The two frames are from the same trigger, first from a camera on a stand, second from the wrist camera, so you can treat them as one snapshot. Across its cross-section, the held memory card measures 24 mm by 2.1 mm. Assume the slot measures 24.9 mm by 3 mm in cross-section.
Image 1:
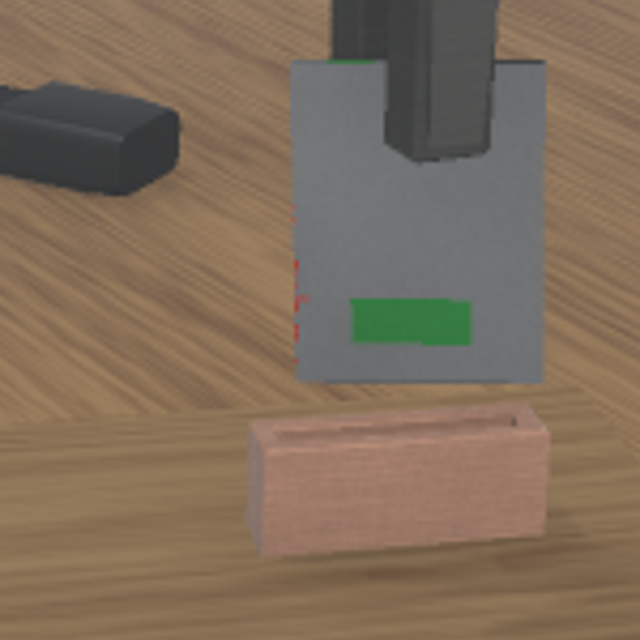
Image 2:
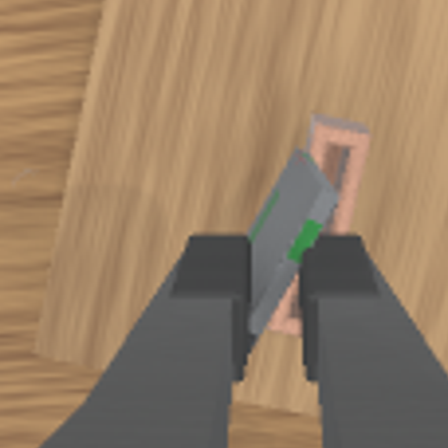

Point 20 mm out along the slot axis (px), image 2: x=325, y=273
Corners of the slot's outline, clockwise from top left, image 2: x=329, y=144, x=350, y=149, x=309, y=322, x=288, y=318
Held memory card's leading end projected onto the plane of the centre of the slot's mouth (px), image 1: x=415, y=461
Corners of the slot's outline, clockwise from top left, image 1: x=276, y=427, x=513, y=411, x=521, y=423, x=282, y=439
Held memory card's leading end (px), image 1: x=419, y=380
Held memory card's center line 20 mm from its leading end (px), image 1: x=418, y=183

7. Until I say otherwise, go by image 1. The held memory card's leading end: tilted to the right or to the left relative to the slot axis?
Right

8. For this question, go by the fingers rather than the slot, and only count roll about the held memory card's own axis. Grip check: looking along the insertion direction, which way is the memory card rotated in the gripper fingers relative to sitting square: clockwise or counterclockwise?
Clockwise

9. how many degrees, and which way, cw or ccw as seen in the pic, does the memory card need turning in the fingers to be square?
29° ccw
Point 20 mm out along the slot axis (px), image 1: x=408, y=240
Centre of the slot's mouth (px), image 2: x=319, y=235
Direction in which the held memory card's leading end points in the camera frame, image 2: [-0.07, 0.02, 1.00]
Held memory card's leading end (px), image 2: x=256, y=231
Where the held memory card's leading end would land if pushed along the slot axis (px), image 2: x=257, y=217

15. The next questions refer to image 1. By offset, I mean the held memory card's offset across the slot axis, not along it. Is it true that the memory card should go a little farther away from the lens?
Yes

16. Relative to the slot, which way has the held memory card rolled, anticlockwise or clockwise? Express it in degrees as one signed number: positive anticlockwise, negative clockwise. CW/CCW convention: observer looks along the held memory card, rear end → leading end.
-17

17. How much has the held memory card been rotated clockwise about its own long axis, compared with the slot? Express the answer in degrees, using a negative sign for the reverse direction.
17

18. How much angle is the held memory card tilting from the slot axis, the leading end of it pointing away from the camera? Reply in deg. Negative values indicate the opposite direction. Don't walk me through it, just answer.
-3

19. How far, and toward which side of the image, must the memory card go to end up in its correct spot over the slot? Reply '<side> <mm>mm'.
left 1.8mm

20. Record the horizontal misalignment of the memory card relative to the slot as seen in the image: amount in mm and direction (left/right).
1.8 mm right
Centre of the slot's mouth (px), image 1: x=399, y=425
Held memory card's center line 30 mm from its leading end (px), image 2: x=272, y=290
